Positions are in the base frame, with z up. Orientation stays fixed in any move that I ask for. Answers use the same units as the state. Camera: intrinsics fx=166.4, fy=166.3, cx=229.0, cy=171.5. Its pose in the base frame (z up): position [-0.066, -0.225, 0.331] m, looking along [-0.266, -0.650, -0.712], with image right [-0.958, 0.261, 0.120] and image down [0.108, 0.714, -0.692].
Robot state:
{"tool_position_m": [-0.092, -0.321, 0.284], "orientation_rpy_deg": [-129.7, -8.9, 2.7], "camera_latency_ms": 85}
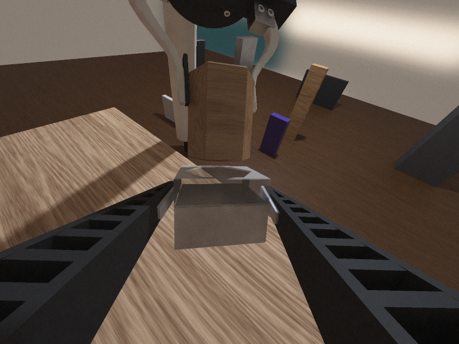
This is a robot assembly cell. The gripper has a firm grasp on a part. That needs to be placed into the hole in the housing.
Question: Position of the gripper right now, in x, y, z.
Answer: [-0.092, -0.321, 0.284]
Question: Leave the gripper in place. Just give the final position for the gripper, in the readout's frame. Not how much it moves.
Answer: [-0.092, -0.321, 0.284]
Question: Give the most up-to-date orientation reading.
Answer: [-129.7, -8.9, 2.7]
